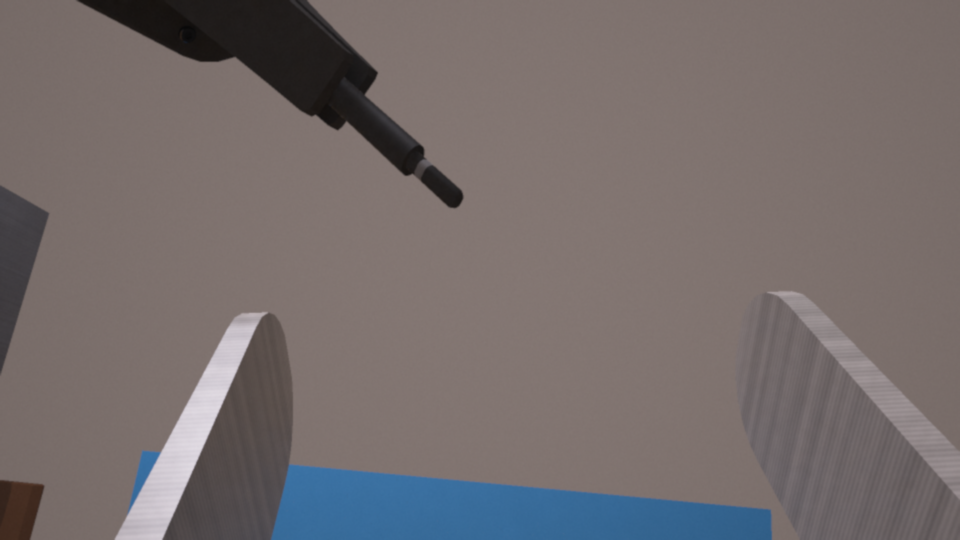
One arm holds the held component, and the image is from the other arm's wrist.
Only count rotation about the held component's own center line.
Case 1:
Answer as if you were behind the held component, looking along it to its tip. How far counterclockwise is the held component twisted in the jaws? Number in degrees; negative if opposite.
-15.2
